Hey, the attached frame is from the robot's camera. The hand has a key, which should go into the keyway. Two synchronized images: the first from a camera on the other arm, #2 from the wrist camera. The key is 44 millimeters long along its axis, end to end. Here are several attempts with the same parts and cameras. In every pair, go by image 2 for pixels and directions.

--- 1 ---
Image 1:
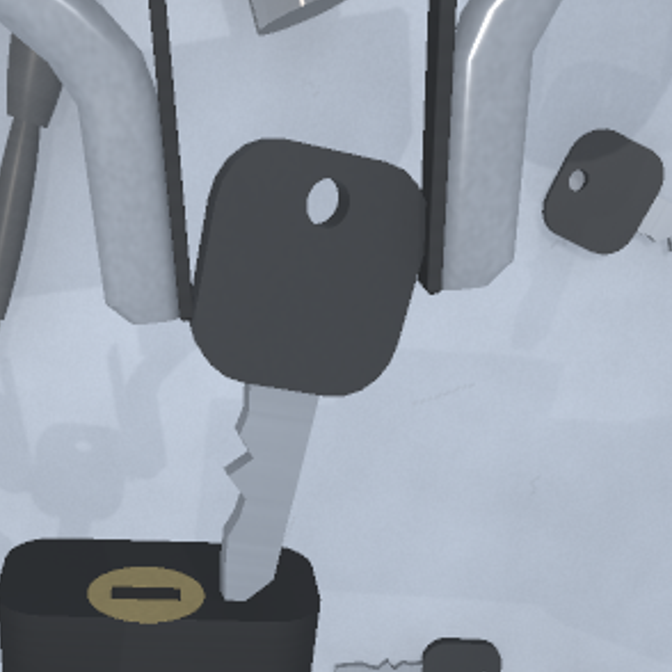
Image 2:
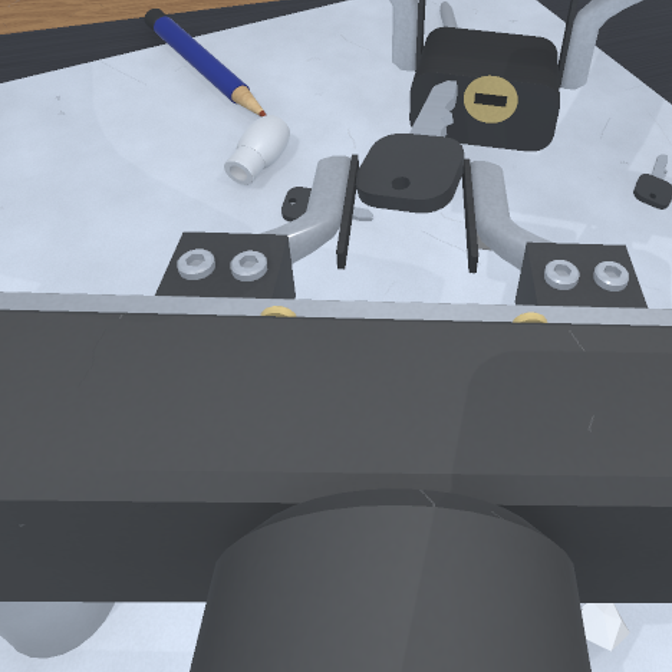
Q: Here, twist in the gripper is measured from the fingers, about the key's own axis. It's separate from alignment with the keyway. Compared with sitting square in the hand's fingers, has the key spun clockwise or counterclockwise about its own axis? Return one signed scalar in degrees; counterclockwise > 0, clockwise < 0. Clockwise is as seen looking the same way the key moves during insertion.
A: 9
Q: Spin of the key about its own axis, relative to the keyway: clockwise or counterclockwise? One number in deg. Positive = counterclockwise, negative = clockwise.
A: 8
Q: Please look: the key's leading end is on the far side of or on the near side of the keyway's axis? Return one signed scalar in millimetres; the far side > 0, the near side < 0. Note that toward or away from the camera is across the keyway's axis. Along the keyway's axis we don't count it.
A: -3.6
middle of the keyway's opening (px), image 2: (490, 99)
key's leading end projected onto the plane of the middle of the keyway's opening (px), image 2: (453, 81)

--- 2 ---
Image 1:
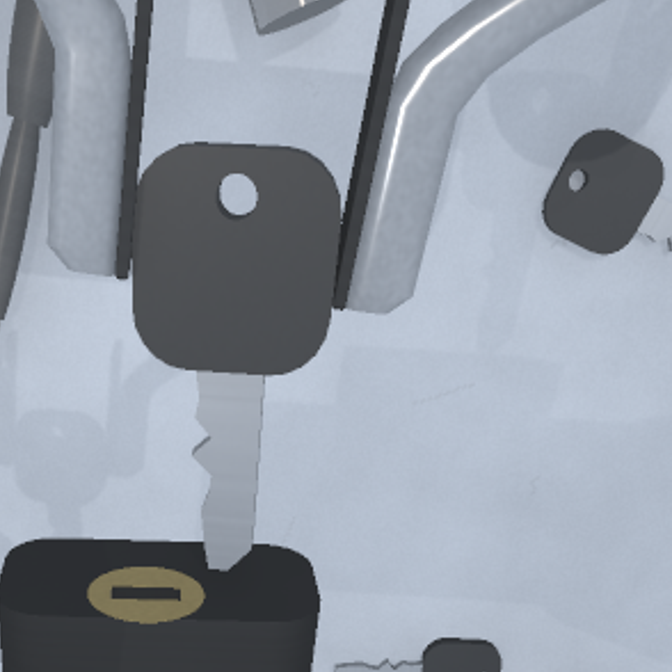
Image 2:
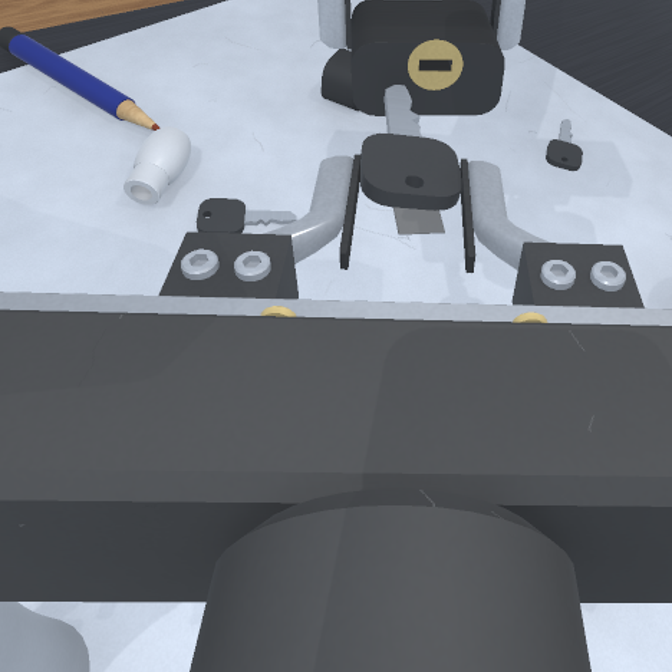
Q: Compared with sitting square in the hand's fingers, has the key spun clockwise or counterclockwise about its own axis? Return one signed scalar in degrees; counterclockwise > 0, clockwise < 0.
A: -9
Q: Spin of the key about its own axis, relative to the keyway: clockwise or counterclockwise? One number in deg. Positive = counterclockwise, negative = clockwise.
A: -9
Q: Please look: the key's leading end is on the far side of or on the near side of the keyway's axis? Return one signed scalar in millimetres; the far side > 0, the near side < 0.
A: 4.5
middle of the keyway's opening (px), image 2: (435, 65)
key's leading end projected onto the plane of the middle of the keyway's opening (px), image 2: (399, 87)

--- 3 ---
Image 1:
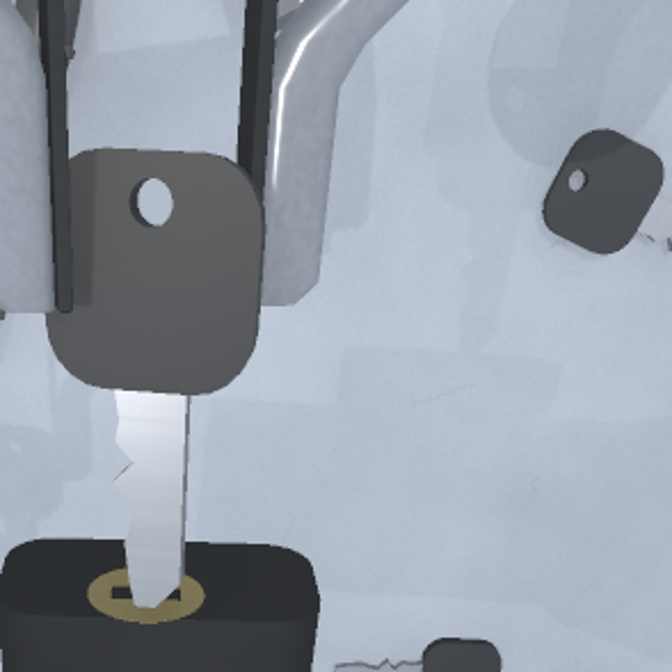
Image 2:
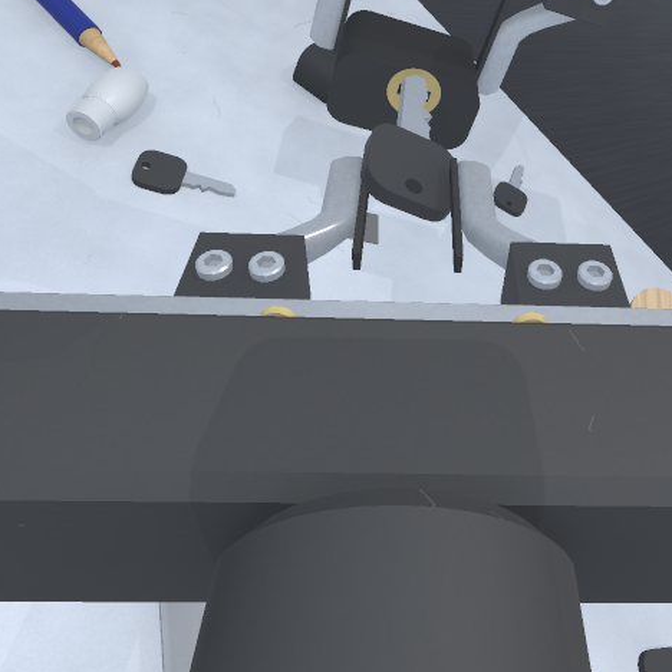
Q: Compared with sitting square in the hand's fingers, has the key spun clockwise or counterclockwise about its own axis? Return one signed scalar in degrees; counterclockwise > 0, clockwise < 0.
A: -26
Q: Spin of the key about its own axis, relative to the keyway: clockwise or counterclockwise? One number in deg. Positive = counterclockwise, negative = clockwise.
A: -11
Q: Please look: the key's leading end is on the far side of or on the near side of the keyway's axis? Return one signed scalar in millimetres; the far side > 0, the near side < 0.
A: -4.1
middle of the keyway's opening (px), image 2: (413, 92)
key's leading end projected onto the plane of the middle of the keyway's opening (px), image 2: (418, 78)

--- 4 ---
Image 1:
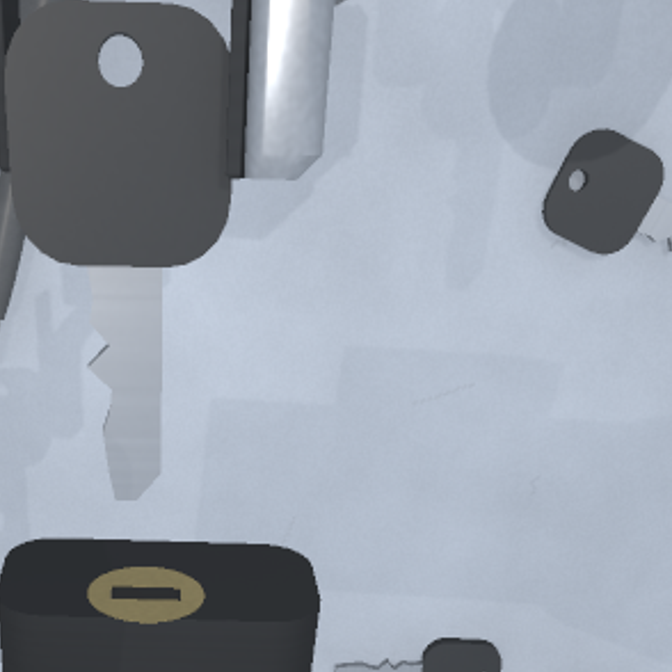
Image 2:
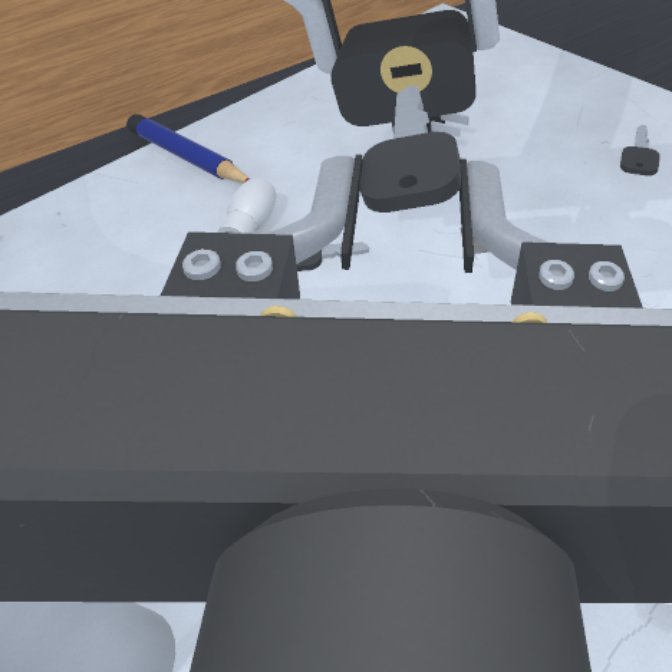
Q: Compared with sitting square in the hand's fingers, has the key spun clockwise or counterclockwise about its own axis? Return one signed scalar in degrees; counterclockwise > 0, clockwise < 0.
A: 15
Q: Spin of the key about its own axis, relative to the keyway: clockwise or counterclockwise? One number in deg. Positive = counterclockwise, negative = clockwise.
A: 2
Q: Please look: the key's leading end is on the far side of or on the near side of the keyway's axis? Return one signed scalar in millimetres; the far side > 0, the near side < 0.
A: 0.0
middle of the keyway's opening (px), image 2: (406, 70)
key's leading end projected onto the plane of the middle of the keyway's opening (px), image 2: (415, 72)
